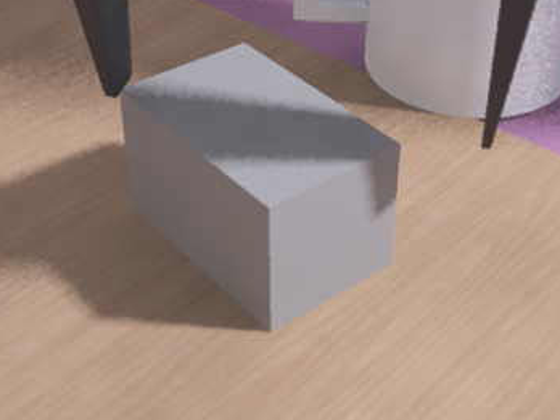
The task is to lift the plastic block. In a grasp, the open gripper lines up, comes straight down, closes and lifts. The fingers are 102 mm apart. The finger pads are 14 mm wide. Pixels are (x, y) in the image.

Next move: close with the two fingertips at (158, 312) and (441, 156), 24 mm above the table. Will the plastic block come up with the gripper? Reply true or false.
true
